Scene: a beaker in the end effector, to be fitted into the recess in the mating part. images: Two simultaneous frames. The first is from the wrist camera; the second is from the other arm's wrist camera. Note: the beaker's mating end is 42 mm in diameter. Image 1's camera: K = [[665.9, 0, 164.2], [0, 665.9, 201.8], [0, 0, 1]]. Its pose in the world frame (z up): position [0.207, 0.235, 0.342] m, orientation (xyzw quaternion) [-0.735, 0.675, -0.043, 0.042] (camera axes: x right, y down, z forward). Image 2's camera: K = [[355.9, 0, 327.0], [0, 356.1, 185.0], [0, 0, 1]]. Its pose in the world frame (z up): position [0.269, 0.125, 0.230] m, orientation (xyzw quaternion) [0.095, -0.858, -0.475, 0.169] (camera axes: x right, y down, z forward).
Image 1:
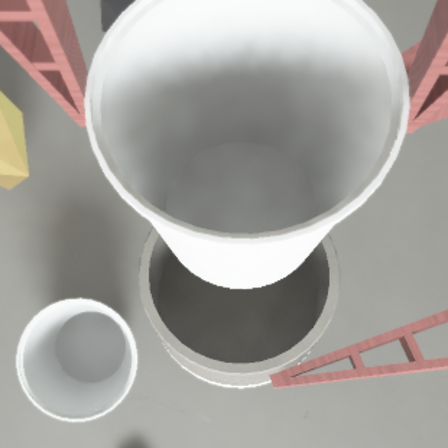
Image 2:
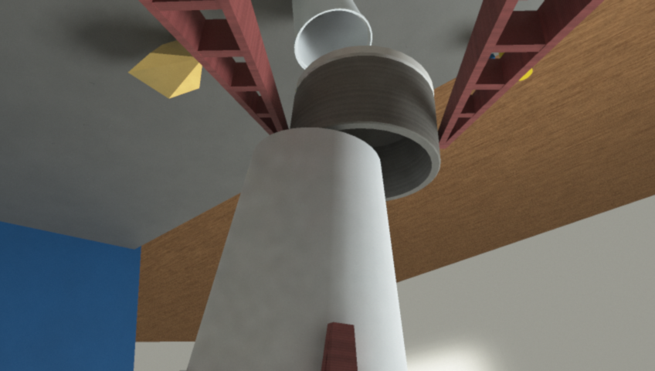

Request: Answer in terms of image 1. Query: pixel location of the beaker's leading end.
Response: (240, 211)

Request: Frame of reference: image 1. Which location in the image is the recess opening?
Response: (237, 272)

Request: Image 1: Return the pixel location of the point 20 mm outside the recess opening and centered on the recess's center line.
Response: (238, 249)

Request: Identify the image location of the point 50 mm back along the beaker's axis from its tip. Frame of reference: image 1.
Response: (242, 125)

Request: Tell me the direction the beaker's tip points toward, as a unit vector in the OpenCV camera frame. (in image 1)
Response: [0.10, 0.35, 0.93]

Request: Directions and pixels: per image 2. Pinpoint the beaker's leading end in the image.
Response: (316, 166)

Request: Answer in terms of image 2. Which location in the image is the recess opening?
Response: (361, 170)

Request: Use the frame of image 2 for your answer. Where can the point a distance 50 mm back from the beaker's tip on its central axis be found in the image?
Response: (303, 327)

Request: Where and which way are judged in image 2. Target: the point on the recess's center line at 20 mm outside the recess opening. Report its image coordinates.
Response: (360, 224)

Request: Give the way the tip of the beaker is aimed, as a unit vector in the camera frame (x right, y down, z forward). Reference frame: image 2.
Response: [0.06, -0.88, 0.46]

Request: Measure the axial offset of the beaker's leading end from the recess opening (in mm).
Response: 2.4 mm

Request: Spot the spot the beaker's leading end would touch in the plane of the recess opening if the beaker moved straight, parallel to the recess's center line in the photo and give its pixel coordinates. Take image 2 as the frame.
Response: (317, 159)

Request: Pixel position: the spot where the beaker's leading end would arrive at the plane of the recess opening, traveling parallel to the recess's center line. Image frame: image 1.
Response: (240, 214)

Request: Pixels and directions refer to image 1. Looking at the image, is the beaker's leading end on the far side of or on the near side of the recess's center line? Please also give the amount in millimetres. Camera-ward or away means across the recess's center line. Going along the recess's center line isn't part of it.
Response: far side, 16.0 mm

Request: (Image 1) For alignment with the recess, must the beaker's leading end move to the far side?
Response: no

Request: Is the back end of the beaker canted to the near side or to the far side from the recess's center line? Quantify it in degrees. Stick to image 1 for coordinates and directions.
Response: near side, 1°

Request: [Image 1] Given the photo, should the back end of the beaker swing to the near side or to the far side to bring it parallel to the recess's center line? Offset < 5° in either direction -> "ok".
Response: ok
